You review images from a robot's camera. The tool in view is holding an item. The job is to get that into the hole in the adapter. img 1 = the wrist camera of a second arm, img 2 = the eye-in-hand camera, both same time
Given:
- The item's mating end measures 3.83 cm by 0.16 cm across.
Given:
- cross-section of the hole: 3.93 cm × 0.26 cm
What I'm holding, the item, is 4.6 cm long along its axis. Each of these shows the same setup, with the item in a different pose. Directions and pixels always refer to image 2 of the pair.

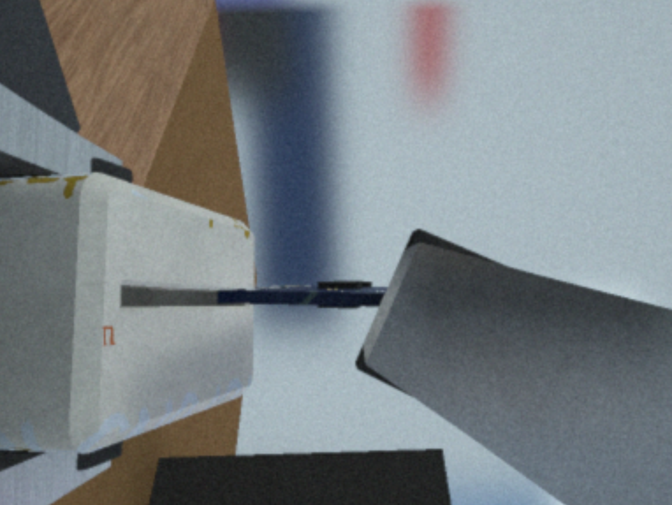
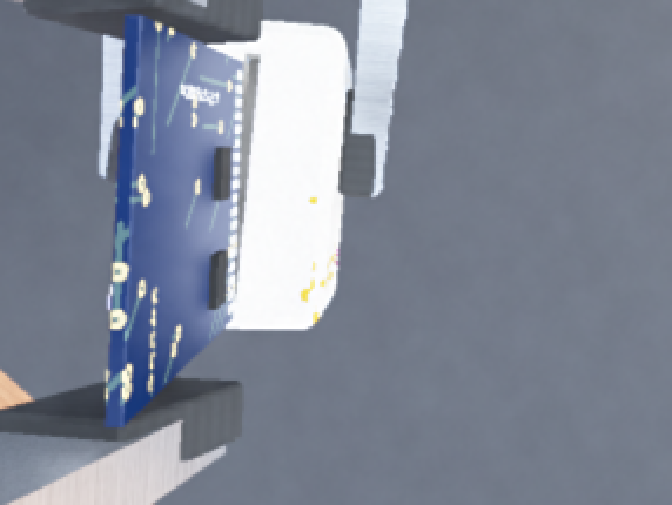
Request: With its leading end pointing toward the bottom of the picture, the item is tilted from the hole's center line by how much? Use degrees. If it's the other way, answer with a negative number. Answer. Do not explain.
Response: -5
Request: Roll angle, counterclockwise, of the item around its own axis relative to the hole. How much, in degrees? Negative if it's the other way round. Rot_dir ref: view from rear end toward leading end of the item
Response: 3
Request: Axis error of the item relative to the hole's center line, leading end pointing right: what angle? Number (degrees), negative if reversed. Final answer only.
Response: 2
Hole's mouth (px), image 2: (239, 172)

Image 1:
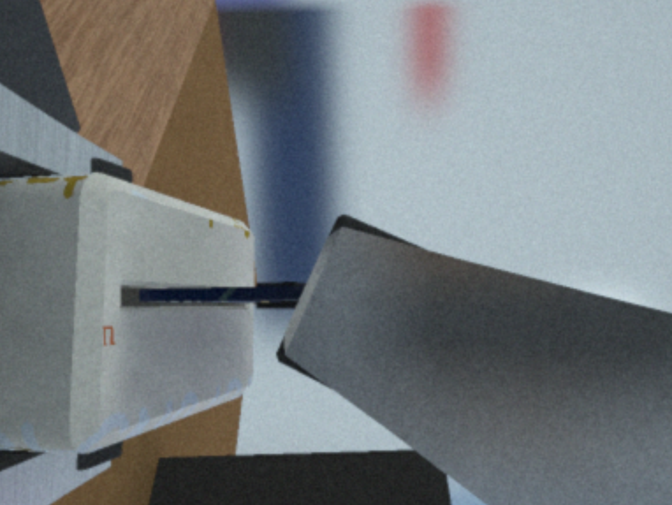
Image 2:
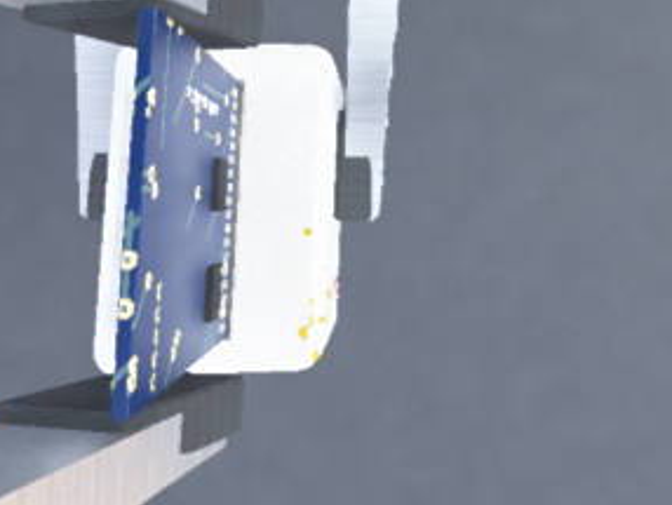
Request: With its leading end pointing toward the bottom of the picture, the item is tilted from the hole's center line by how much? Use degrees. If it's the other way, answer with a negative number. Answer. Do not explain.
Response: 0
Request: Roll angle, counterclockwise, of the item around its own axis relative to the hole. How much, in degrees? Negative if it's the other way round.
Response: 0
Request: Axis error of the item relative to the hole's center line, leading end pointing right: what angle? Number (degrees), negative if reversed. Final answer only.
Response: 0
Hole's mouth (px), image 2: (227, 206)

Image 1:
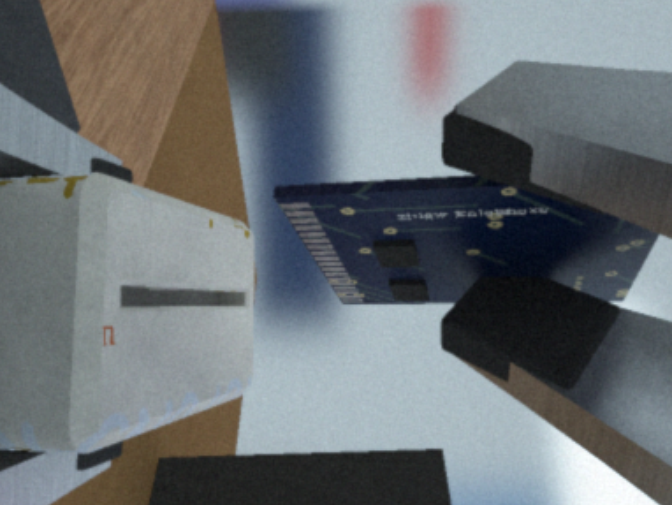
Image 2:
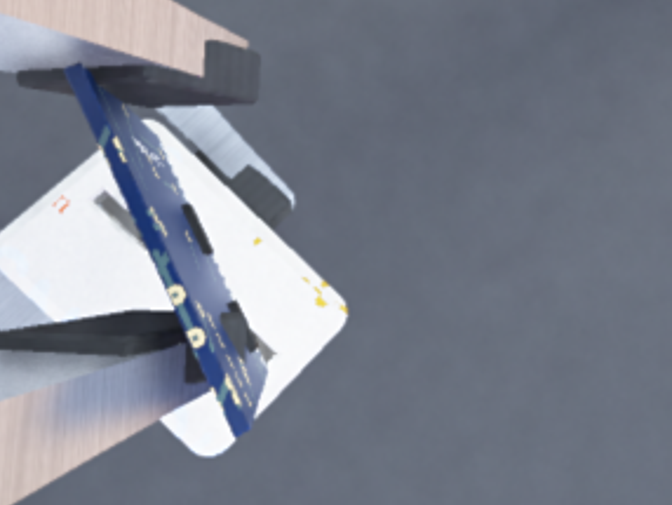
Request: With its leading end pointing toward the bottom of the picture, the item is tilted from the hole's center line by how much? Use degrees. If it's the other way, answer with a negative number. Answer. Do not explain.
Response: 0
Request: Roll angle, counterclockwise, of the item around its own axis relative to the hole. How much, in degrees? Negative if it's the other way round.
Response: -19
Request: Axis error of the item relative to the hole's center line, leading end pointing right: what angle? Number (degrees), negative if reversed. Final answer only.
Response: 0
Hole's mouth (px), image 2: (185, 278)
